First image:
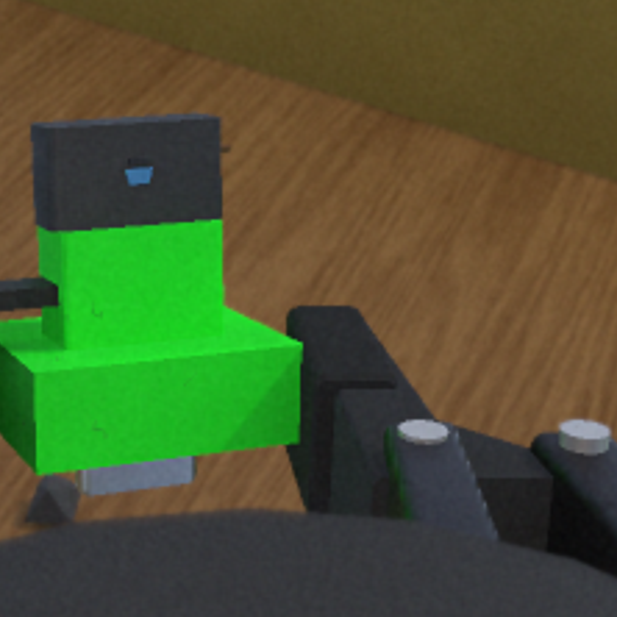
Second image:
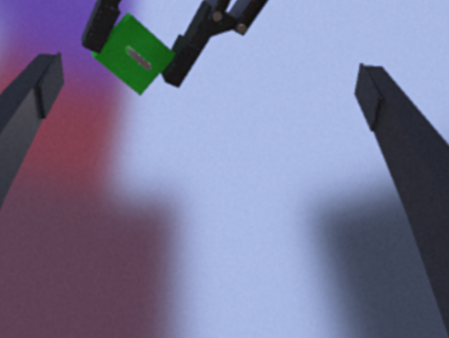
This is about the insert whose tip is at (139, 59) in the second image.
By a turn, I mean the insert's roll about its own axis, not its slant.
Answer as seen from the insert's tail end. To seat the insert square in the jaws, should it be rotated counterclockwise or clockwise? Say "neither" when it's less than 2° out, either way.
clockwise
